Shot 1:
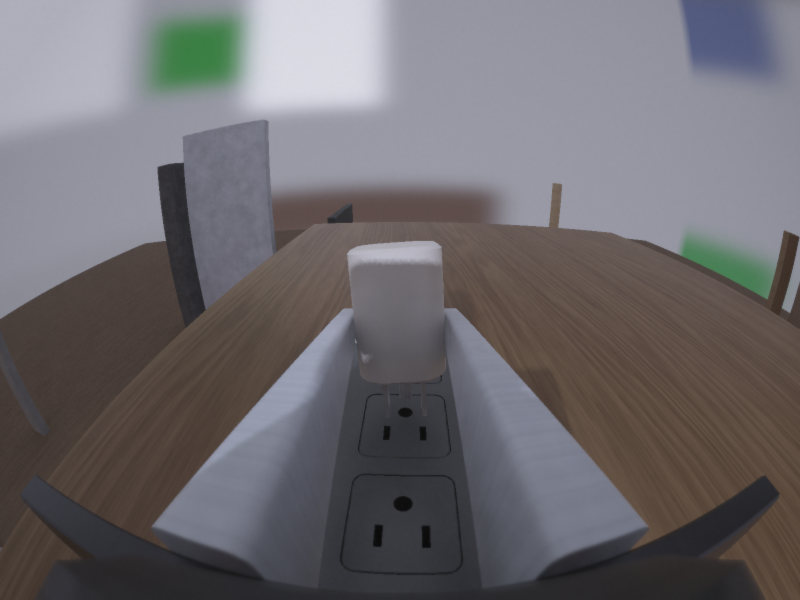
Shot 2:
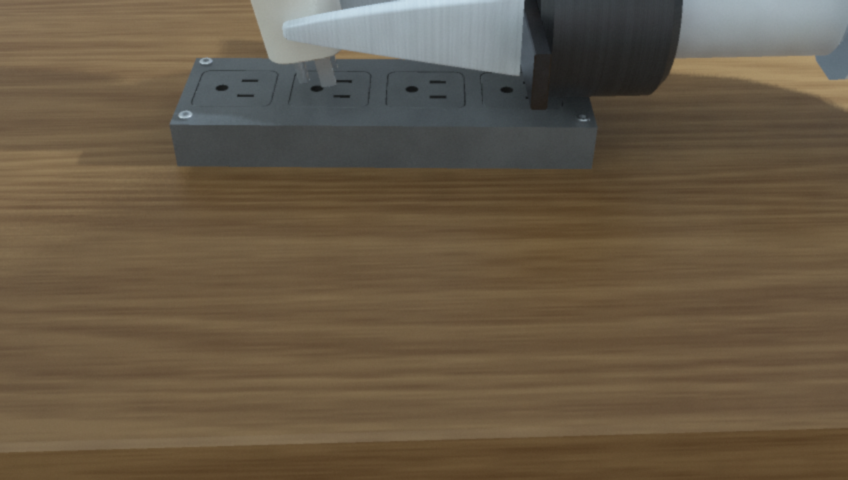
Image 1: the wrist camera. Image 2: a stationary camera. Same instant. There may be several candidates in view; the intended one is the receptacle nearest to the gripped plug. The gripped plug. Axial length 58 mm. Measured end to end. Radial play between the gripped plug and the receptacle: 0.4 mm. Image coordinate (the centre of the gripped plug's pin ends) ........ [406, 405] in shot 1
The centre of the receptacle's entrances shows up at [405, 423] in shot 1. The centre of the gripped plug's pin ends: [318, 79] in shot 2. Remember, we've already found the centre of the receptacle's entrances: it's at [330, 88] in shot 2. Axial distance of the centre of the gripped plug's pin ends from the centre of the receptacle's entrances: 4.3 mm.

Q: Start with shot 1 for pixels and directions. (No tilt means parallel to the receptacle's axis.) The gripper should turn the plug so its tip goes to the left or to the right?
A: So the tip goes to the left.

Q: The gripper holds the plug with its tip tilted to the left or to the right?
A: The tip is tilted to the right.

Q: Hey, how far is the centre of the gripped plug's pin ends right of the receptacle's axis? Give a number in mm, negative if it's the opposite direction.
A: 0

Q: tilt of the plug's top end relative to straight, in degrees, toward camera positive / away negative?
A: -9.6°

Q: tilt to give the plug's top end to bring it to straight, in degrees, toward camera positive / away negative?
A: +9.6°

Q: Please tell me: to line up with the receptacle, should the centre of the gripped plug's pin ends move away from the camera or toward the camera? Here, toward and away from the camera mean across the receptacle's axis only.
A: toward

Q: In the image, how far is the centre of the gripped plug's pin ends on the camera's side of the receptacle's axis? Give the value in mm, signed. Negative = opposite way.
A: -5

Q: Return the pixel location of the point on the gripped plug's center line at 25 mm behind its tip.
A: [401, 342]

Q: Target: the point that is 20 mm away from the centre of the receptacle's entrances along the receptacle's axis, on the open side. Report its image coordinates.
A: [405, 380]

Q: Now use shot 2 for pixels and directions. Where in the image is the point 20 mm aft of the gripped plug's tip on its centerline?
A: [306, 38]

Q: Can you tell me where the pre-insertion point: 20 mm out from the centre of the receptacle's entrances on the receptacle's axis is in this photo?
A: [328, 45]

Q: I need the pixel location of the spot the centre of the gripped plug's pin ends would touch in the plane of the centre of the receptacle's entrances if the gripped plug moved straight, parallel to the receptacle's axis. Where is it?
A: [318, 88]

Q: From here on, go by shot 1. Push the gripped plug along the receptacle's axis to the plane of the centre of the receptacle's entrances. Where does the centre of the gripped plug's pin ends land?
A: [406, 413]
